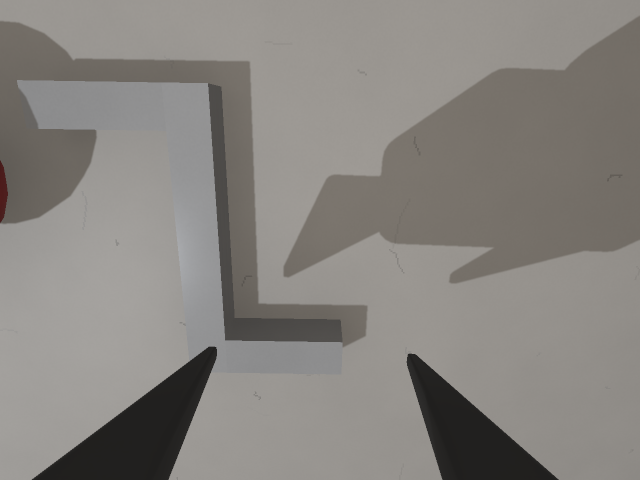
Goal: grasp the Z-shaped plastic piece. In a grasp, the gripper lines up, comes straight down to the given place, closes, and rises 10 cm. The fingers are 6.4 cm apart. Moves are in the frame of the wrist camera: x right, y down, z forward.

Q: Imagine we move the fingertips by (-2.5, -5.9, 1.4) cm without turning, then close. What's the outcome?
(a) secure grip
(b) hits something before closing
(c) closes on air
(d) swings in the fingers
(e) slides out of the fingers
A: a
